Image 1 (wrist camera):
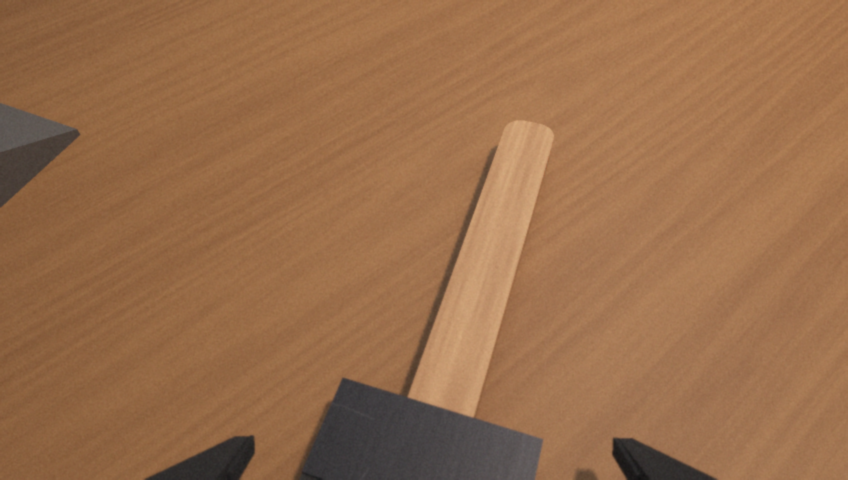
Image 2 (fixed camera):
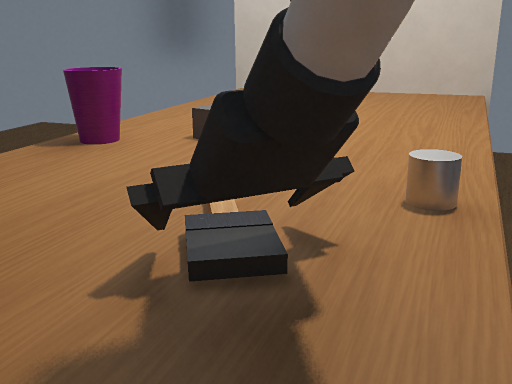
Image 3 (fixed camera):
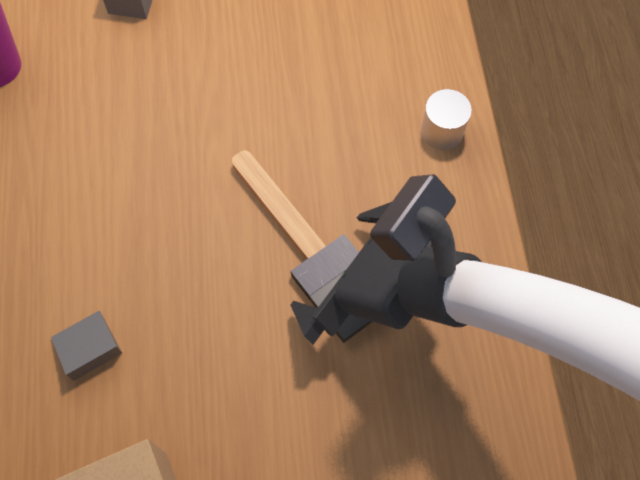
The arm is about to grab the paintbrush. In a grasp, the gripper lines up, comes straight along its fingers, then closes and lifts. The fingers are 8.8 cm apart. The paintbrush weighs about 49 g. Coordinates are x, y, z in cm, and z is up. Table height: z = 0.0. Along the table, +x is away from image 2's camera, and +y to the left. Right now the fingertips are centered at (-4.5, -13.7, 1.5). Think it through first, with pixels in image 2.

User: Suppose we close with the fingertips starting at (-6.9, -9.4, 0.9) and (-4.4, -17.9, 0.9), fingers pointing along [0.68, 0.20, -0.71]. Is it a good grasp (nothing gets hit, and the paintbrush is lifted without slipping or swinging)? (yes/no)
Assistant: Open fingertips: (158, 237) and (293, 221)
Their height above the table: 0.9 cm
Way in: clear.
The fingers overlap it by 0.7 cm from their tips.
Width at the pads: 5.5 cm
Once gripped, the pads press on it about 10° from head-on.
Weight: about 49 g
Center of mass: (226, 222)
The pads can hold that.
Answer: yes
